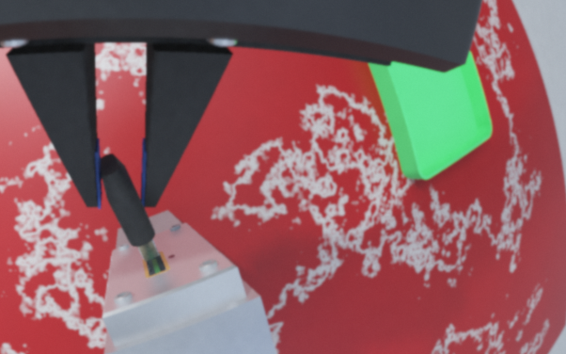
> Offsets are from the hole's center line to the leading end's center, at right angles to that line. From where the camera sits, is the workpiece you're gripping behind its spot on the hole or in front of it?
Behind
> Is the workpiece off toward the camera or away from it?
away
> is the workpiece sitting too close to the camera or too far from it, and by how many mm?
too far from the camera, 7 mm
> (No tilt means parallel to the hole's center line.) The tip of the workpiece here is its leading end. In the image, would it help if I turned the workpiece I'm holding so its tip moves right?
No
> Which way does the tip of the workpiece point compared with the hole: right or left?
Right
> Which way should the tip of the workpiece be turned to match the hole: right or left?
Left
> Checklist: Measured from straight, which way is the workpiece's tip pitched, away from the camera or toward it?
The tip is pitched 24.2° away from the camera.
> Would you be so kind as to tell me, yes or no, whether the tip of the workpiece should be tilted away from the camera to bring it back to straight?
No
